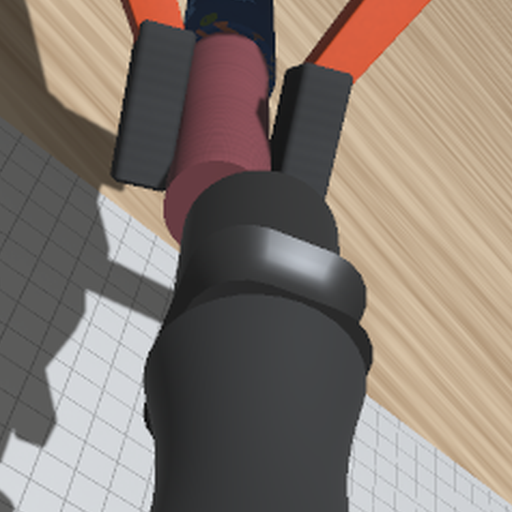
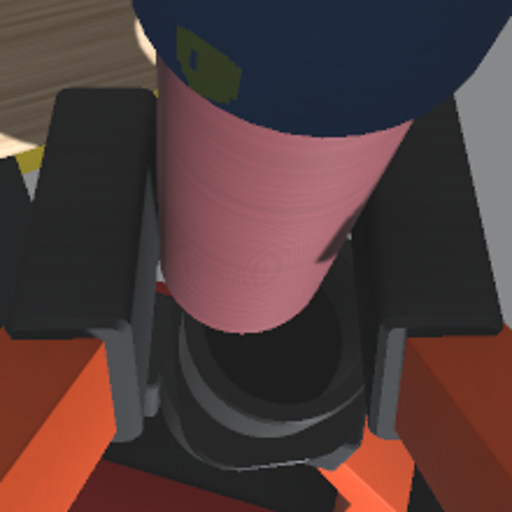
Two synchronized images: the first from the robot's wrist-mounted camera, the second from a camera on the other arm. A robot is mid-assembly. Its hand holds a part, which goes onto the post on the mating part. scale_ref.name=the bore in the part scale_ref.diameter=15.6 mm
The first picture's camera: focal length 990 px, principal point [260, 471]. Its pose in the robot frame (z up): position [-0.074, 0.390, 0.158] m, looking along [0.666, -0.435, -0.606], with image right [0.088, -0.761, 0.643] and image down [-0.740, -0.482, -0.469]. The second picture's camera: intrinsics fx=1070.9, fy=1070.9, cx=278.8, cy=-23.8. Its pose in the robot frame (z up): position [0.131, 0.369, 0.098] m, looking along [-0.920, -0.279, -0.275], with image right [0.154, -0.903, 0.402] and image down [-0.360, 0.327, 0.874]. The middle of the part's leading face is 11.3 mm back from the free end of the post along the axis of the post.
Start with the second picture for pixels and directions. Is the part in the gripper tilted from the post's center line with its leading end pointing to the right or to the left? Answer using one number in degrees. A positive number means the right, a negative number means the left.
0.7
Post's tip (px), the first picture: [217, 212]

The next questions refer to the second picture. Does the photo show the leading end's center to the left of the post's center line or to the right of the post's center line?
Right

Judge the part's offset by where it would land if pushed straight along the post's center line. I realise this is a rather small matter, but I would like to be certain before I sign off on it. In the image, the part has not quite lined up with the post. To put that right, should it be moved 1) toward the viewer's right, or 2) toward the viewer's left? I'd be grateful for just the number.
2
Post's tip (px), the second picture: [243, 245]
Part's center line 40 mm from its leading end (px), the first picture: [251, 465]
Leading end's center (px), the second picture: [286, 314]
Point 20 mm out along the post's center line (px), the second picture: [229, 296]
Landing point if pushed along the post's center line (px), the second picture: [300, 287]

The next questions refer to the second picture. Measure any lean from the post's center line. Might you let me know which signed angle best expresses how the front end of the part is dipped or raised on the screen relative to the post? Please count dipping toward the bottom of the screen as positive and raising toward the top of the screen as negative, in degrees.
+2.3°

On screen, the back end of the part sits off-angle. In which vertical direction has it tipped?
Up
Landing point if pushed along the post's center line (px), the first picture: [260, 198]

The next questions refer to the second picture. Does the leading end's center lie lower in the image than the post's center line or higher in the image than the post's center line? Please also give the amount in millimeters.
Lower, 3 mm
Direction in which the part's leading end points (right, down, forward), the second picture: [0.11, -0.44, -0.89]
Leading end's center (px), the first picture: [260, 241]
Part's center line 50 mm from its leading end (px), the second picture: [244, 374]
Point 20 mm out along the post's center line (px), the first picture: [212, 292]

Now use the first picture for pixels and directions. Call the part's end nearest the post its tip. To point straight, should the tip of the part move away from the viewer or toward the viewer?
away

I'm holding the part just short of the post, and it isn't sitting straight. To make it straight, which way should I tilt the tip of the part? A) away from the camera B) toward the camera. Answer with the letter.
A

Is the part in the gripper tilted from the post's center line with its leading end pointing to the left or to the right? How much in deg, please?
Right, 1.2°
